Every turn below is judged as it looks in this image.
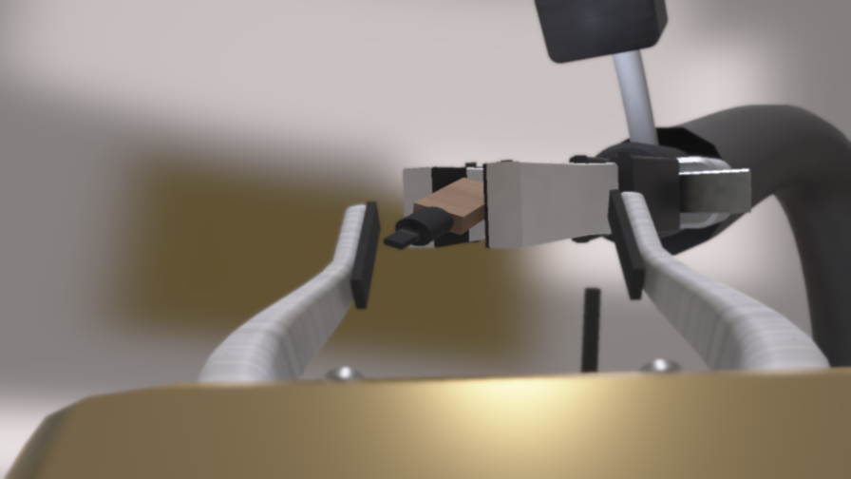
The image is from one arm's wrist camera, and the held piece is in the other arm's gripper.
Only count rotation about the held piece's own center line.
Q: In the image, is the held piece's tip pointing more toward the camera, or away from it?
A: toward
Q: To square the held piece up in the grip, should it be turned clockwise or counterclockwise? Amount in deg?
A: counterclockwise, 17°
